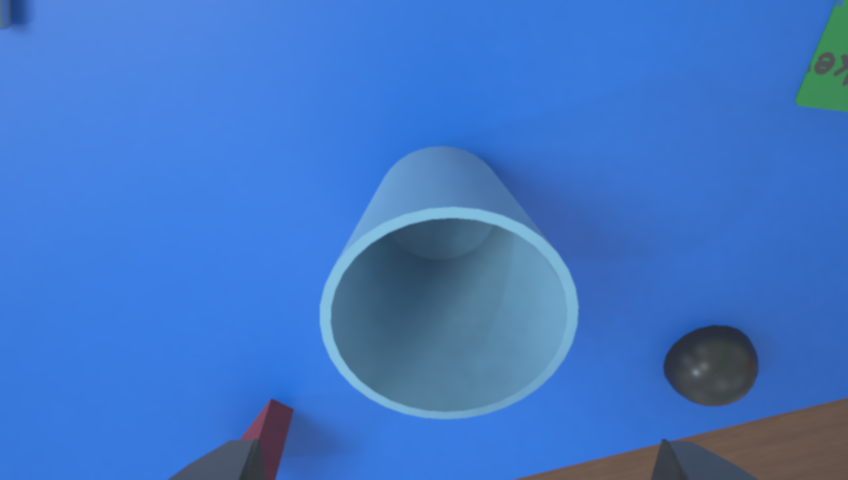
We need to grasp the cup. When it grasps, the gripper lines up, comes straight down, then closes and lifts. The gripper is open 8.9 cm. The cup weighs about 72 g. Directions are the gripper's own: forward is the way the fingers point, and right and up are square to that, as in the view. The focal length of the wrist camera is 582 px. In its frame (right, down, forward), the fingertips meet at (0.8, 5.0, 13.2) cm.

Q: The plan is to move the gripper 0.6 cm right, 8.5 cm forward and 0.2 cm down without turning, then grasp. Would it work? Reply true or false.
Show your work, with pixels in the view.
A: Open fingertips: (338, 270) and (587, 271)
Their height above the table: 6.8 cm
Way in: a finger hits the cup at (325, 290).
Answer: false

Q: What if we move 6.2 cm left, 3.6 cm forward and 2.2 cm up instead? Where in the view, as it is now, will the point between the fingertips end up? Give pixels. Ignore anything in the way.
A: (220, 290)

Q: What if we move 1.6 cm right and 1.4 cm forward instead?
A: (522, 414)

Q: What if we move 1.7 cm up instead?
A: (463, 401)

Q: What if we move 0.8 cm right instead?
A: (494, 459)

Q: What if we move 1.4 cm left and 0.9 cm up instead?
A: (399, 430)

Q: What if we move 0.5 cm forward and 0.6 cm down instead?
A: (457, 457)
